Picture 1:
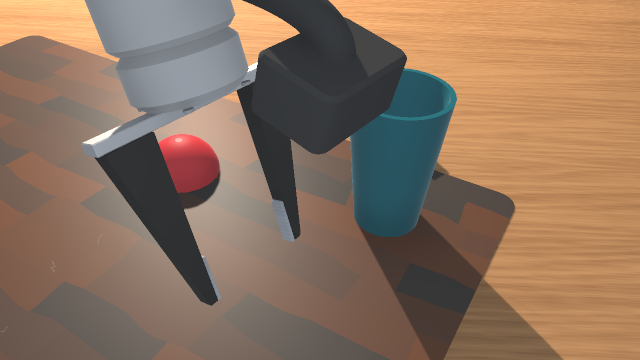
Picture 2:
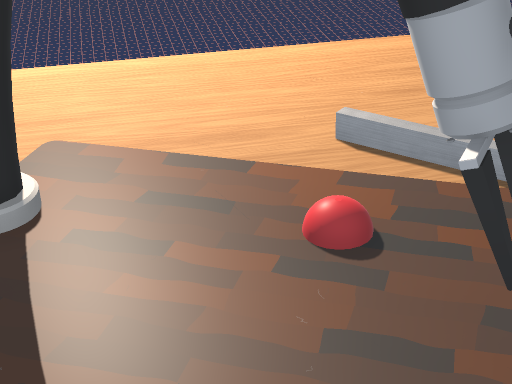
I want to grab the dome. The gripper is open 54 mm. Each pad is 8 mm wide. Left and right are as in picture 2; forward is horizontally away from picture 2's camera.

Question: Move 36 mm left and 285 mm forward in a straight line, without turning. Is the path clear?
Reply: Yes.
